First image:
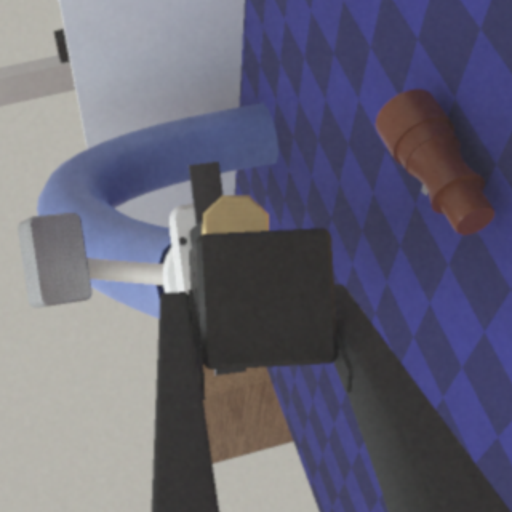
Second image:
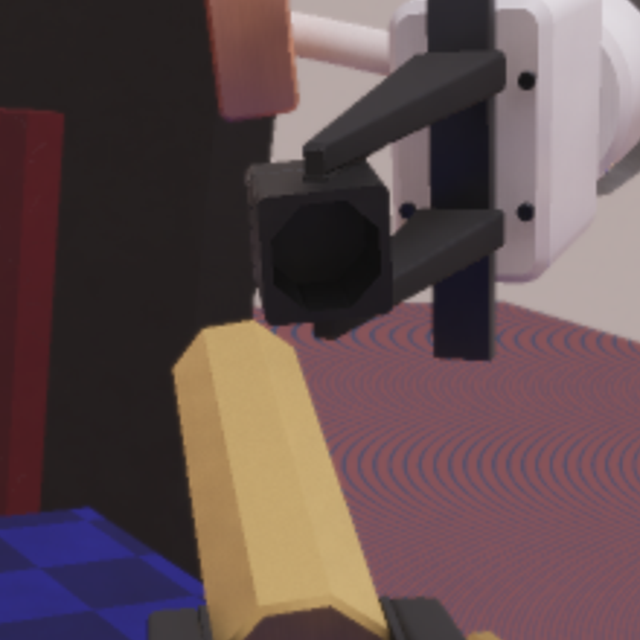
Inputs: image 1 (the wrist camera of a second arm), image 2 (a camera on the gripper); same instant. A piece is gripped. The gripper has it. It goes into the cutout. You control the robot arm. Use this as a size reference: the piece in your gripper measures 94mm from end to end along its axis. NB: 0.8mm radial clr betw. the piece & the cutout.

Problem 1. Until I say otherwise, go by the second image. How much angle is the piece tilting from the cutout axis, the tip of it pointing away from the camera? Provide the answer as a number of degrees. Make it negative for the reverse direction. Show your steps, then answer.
Tip at (236, 379)
50 mm back along its center line: (266, 509)
If it were straight, that would be at (256, 487)
The difference has a component of 25.2 px away from the camera
At about 6.24 px/mm, that's 25.2 / 6.24 = 4.0 mm
Its tail end leans asin(4.0 / 50) = 5° that way, so its tip points toward the camera
So: -5
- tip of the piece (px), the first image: (235, 227)
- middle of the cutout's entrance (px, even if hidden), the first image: (246, 299)
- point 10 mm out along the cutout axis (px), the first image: (242, 299)
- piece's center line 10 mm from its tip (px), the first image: (235, 231)
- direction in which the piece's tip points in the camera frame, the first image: [-0.06, -0.06, -1.00]
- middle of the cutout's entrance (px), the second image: (326, 257)
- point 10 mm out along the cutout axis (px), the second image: (331, 269)
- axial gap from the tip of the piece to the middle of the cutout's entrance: 60.1 mm
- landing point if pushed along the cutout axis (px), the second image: (219, 289)
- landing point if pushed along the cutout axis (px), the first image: (260, 205)

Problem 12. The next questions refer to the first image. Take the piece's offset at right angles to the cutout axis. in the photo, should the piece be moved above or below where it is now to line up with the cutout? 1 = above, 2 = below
2

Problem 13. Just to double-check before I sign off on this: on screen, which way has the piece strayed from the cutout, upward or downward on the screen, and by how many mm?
Upward, 23.4 mm
